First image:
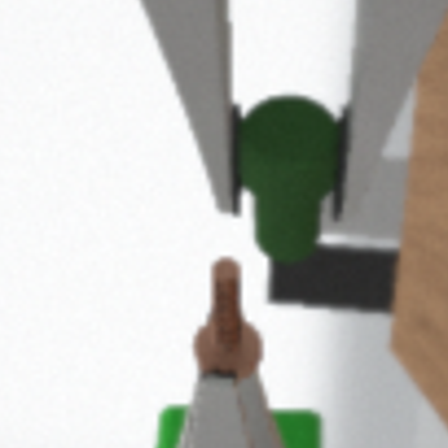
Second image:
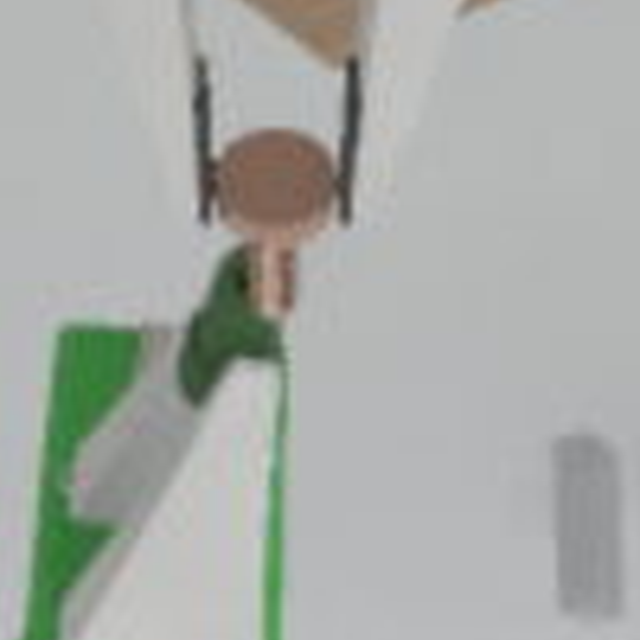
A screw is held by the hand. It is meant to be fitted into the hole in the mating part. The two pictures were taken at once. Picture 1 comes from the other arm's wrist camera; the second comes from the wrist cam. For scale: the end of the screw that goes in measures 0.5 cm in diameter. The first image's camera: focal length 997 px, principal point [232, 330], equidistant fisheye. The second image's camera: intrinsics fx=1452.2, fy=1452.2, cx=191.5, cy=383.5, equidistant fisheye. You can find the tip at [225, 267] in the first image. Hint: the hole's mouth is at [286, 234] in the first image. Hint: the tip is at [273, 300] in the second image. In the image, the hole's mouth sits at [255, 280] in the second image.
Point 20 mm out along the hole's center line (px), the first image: [283, 303]
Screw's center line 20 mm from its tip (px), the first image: [227, 346]
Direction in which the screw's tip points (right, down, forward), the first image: [-0.01, -0.62, -0.78]
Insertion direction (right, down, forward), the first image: [-0.03, -0.47, -0.88]
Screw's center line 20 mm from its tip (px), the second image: [275, 190]
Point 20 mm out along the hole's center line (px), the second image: [290, 178]
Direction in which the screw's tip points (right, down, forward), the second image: [0.04, 0.48, 0.88]
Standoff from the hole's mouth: 10.1 mm
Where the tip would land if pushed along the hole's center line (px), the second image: [256, 347]
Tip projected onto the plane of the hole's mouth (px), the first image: [223, 230]

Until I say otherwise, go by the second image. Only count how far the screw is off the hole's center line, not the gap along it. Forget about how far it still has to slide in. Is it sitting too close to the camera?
Yes

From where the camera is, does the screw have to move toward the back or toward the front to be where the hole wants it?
back

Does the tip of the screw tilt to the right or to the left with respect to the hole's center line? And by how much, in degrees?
Right, 10°

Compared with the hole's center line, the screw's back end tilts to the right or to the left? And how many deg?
Left, 10°
